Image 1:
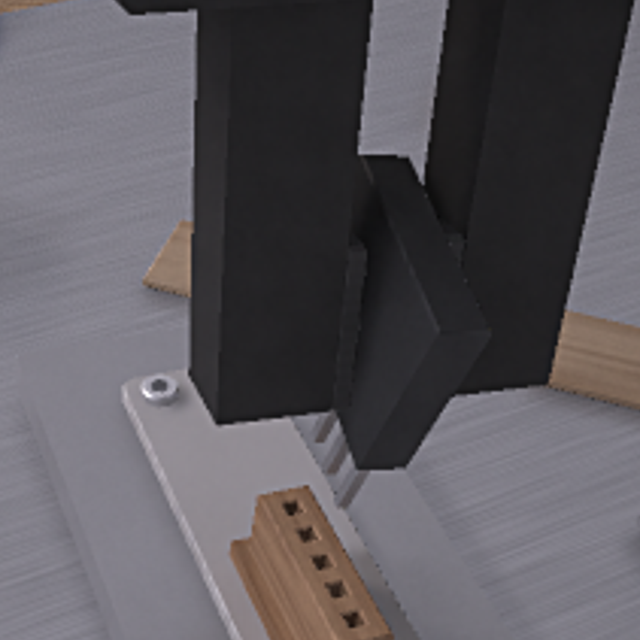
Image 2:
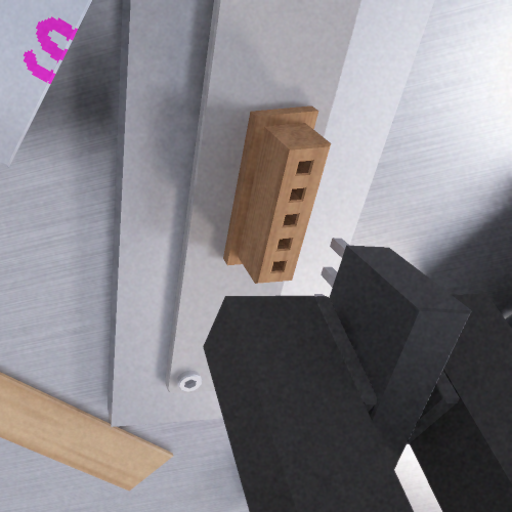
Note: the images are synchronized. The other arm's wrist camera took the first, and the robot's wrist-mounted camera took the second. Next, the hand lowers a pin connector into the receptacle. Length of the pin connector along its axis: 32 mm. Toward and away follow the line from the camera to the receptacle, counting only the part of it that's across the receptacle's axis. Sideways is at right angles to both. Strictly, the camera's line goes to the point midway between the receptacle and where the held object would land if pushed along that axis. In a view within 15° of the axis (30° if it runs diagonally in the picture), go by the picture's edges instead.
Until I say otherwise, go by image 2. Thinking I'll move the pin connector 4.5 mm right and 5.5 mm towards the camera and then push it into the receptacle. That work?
No. Tilt the pin connector's rear end 13 degrees away from the camera, pivoting on its leading end. Twist it 5 degrees counterclockwise, as seen from its rear end. Then make that move, and push it straight in.
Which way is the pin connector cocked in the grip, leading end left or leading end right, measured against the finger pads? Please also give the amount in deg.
8 degrees right
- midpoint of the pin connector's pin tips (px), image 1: (317, 437)
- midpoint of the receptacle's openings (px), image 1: (323, 560)
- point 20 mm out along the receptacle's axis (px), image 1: (348, 449)
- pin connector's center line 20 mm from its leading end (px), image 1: (377, 324)
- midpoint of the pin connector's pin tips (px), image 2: (317, 297)
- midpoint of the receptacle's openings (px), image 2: (290, 220)
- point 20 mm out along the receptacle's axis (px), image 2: (339, 276)
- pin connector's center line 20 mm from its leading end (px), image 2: (363, 354)
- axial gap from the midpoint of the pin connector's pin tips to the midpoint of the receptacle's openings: 15.7 mm
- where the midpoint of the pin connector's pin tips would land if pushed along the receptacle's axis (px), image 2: (283, 253)
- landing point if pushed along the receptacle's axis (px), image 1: (300, 523)
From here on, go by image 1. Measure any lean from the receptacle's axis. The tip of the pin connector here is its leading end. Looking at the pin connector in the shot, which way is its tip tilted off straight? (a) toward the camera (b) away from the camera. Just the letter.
b
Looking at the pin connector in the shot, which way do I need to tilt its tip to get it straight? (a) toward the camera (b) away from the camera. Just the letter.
a
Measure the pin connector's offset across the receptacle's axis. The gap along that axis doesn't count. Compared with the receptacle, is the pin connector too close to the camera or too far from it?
Too far
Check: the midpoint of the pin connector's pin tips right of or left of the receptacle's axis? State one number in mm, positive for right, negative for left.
-4.0
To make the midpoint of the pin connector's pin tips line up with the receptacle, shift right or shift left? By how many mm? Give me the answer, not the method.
4.0 mm right
